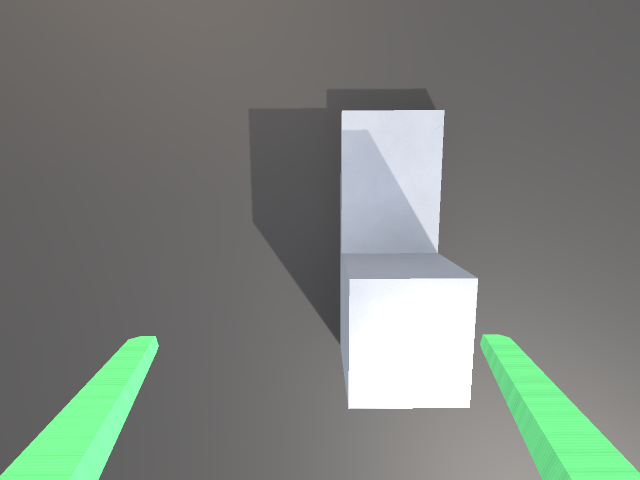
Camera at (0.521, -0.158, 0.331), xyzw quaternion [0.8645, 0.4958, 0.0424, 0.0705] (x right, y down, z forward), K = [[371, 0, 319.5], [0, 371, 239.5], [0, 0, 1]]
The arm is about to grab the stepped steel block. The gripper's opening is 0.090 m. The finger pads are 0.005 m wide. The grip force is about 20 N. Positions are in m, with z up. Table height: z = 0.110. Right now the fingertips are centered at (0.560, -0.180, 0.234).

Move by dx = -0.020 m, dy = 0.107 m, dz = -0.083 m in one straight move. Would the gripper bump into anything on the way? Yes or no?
No
